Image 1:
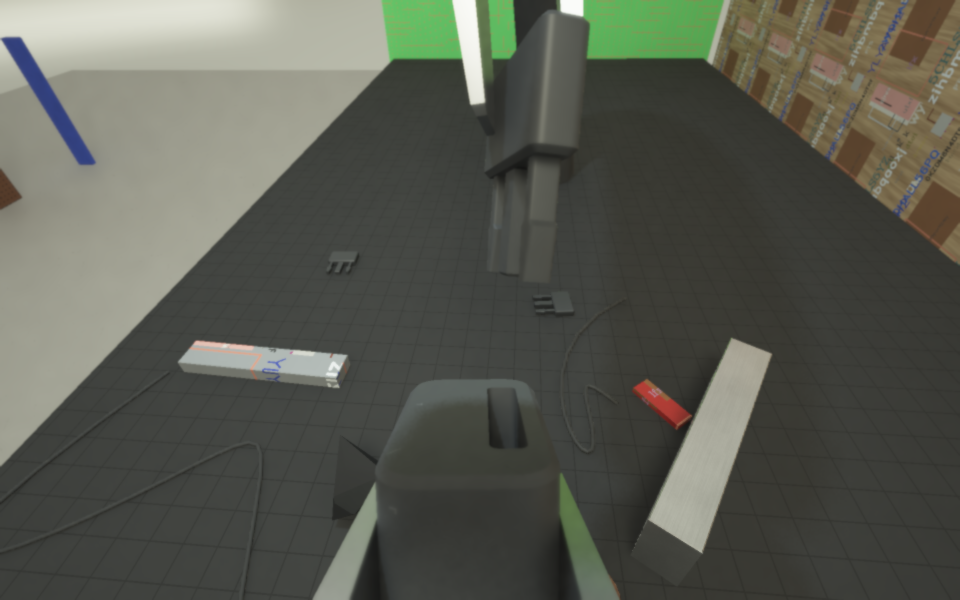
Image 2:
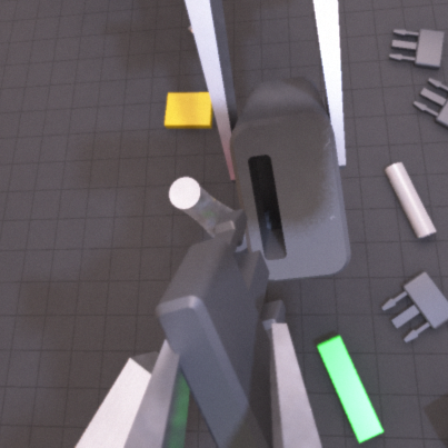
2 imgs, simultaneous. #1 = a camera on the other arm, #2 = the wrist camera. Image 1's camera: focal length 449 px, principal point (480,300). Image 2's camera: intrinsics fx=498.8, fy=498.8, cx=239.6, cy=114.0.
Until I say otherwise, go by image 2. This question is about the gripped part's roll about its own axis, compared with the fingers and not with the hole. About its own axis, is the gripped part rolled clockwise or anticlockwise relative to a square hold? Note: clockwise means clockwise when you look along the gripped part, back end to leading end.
anticlockwise

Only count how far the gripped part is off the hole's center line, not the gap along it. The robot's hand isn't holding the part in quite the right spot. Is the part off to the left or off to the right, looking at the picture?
It's off to the left.

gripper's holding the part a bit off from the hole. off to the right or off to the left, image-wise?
to the left

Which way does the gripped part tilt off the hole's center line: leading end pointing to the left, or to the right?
right

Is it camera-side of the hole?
No.

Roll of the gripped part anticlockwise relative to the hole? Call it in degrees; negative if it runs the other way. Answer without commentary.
+13

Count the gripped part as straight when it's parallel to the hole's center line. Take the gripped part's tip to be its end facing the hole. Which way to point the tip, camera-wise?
Away from the camera.

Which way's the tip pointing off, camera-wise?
Toward the camera.

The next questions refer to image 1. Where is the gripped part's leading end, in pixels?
(513,275)

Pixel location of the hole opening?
(504,412)

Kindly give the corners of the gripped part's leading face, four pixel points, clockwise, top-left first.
(486,270), (507,271), (550,283), (523,281)

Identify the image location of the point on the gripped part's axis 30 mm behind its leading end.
(528,97)

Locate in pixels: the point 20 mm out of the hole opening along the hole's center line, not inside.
(503,301)

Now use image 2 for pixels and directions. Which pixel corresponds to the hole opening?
(267,208)

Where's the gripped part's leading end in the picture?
(255,262)

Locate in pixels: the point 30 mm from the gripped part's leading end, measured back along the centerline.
(226,366)

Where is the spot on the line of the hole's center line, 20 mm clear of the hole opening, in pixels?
(264,245)

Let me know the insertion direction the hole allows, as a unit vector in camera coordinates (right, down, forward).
[0.09, -0.21, 0.97]

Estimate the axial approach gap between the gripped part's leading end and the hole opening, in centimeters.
2.44 cm

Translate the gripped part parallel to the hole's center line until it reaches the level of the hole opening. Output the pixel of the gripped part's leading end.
(261,215)

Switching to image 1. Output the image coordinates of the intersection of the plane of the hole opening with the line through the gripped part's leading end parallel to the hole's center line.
(514,409)
